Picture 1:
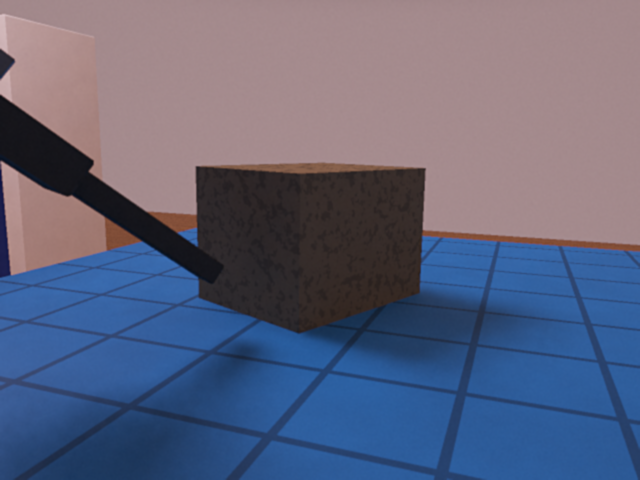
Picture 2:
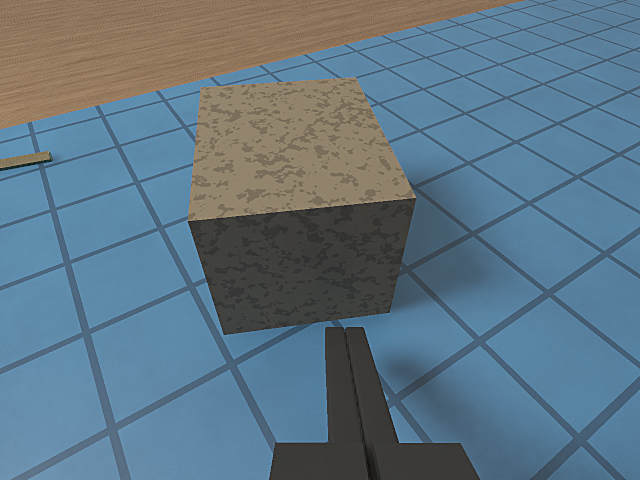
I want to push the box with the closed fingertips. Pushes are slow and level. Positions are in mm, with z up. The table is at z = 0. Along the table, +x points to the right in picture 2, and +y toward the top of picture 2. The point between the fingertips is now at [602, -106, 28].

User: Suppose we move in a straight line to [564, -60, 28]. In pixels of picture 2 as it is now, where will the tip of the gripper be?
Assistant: [258, 247]

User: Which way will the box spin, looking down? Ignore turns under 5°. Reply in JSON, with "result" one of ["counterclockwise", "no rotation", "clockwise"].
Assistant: {"result": "clockwise"}

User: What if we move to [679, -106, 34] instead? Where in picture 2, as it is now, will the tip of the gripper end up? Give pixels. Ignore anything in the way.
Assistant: [556, 330]

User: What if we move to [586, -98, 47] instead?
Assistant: [302, 289]

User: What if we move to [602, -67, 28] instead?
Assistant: [340, 260]
